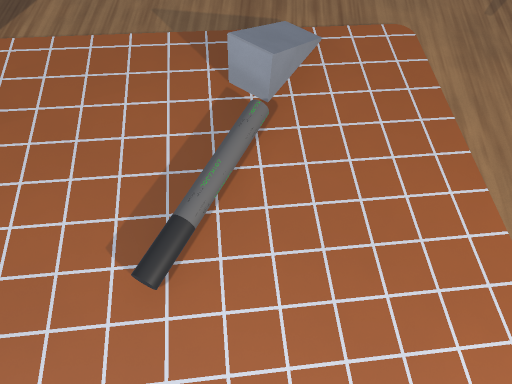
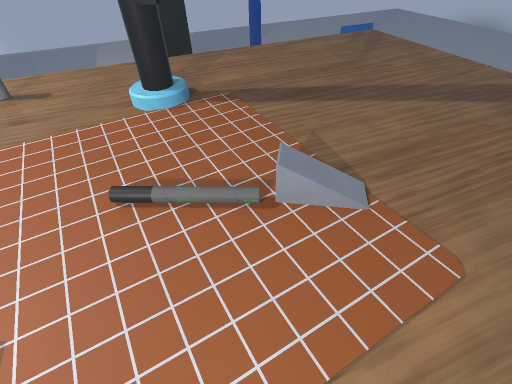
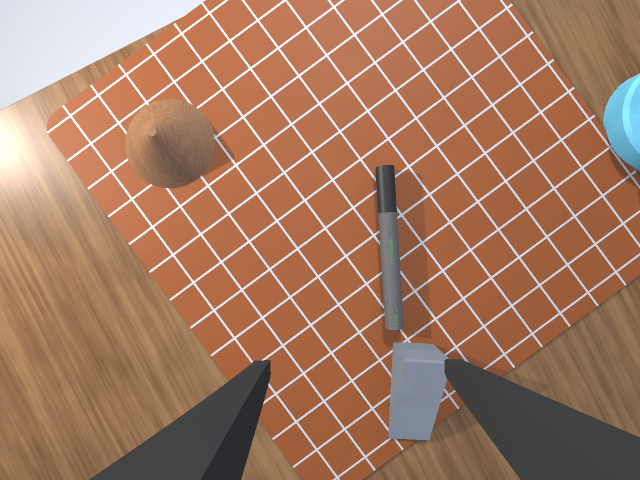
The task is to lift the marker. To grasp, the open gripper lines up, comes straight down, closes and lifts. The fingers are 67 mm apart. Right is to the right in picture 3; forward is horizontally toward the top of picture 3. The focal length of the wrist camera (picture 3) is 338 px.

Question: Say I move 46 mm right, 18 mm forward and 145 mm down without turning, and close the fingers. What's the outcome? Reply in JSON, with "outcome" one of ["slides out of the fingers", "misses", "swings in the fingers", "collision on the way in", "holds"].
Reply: {"outcome": "misses"}

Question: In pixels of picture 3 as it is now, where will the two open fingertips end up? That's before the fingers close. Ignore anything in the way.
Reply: [353, 279] and [436, 278]

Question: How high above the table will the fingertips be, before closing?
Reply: 27 mm
